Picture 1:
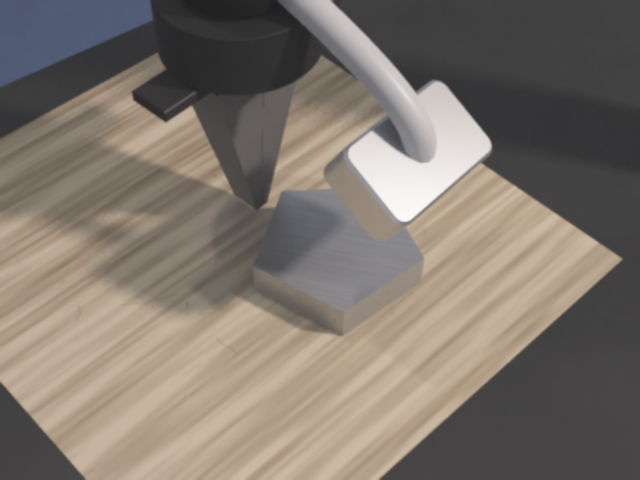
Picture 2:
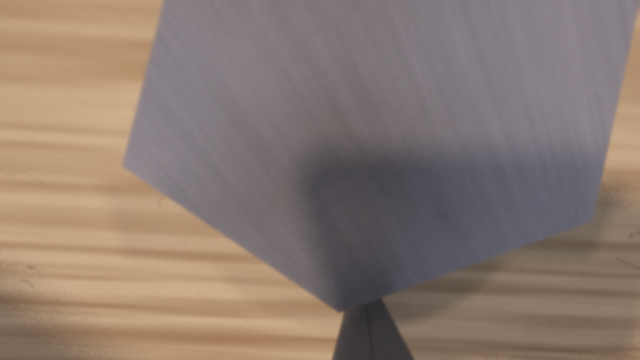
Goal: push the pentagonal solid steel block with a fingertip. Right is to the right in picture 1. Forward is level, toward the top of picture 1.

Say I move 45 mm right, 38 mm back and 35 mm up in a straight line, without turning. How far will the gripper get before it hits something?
About 9 mm
